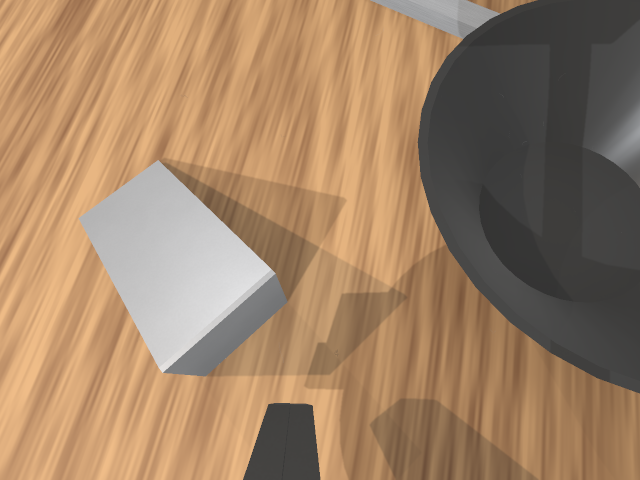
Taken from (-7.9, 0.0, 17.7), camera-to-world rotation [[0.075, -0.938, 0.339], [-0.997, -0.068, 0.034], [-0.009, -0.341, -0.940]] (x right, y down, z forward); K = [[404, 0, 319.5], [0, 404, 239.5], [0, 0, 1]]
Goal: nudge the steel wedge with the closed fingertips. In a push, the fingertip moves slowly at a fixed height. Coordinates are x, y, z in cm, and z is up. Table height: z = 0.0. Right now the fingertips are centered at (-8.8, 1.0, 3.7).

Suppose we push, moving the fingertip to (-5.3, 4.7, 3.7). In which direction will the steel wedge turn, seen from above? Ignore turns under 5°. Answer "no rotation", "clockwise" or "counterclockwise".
no rotation

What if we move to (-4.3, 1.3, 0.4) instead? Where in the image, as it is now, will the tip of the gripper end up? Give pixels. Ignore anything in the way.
(299, 295)

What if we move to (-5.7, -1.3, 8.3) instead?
(385, 293)

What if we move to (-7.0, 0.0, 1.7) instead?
(325, 361)

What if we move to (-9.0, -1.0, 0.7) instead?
(347, 418)
